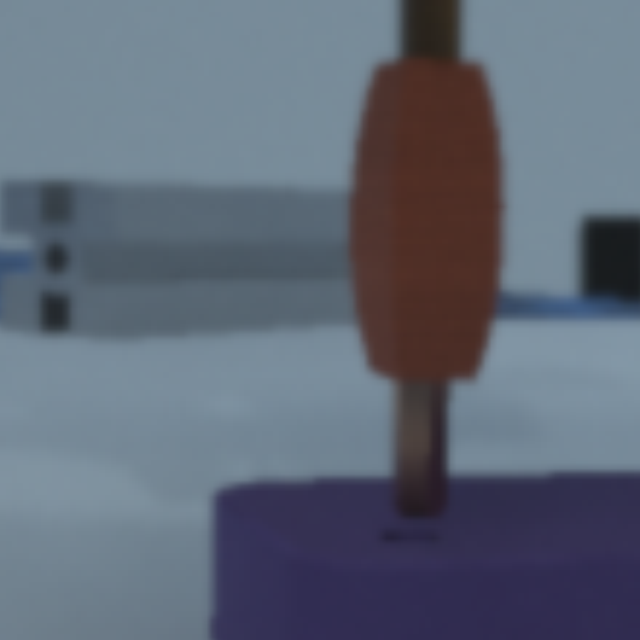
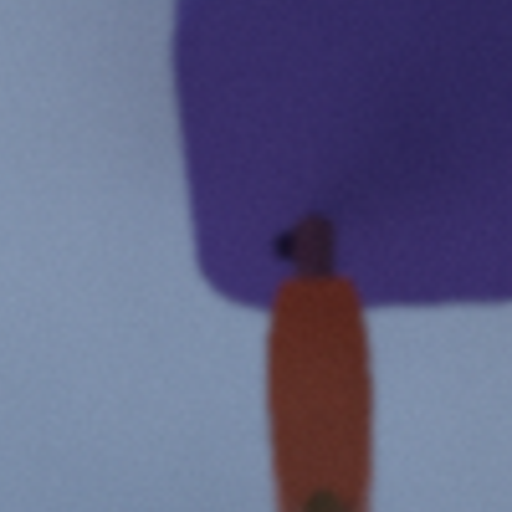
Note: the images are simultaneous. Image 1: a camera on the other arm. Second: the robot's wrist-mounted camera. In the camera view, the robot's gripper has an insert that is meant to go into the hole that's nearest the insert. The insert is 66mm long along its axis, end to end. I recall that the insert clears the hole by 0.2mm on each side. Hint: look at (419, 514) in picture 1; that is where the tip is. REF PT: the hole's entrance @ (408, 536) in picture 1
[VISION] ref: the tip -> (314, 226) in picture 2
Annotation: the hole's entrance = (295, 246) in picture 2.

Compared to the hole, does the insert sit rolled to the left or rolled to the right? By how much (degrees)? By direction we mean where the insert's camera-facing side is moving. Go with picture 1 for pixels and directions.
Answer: Unclear from this view: somewhere between 13° left and 24° right. I'd look again from closer, or from another side.

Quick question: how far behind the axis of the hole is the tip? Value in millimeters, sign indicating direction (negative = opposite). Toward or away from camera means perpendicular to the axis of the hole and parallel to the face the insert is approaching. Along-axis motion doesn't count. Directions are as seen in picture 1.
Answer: 3.2

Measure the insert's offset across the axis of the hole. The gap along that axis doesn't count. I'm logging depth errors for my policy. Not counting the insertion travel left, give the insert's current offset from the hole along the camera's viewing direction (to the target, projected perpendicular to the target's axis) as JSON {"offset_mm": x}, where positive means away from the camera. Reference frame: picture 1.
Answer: {"offset_mm": 3.2}

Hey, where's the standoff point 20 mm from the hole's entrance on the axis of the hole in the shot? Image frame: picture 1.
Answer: (416, 204)

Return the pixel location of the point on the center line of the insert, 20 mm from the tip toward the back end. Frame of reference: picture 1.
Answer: (425, 191)

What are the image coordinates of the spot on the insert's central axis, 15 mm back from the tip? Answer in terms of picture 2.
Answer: (319, 376)

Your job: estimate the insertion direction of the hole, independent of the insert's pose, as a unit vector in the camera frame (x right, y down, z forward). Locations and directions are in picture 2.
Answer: [-0.07, -0.71, 0.70]

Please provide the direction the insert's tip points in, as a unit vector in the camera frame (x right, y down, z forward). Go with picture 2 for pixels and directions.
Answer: [-0.07, -0.71, 0.70]

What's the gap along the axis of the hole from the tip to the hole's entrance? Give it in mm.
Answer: 0.8 mm

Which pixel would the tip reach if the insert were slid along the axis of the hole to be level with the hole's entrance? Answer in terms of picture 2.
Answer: (314, 219)

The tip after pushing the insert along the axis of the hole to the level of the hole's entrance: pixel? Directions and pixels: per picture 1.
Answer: (418, 527)
